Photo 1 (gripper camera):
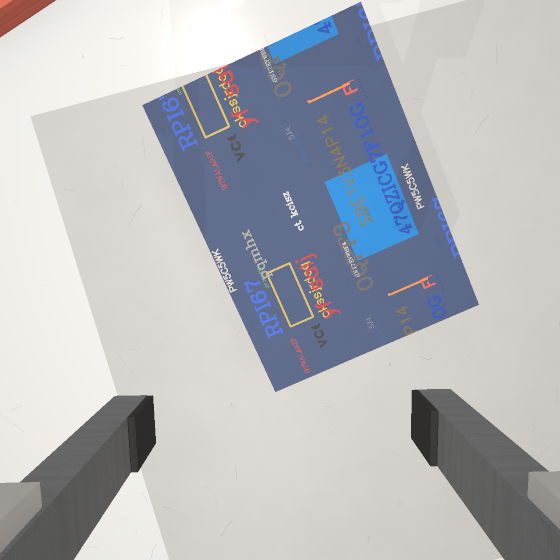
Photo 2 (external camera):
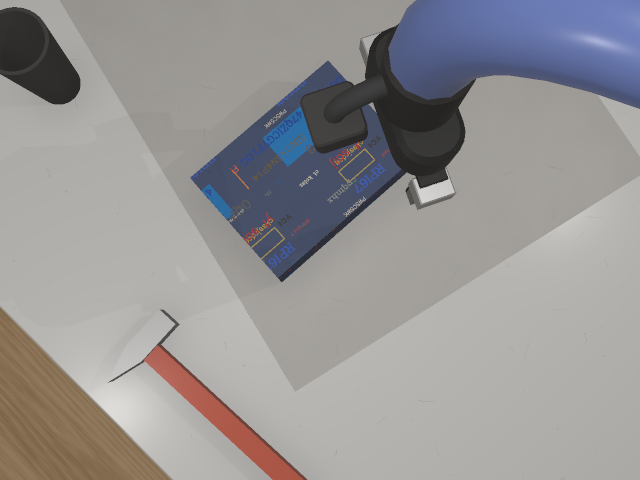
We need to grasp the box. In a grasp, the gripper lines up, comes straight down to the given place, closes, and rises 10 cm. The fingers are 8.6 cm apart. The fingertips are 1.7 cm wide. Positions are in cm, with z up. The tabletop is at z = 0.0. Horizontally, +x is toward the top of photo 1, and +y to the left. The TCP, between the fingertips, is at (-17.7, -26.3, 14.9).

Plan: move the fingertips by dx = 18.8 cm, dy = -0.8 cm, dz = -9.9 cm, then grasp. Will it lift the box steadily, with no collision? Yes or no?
No

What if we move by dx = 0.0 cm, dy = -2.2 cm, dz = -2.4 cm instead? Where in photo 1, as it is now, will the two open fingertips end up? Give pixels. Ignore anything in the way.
(230, 389) and (441, 384)
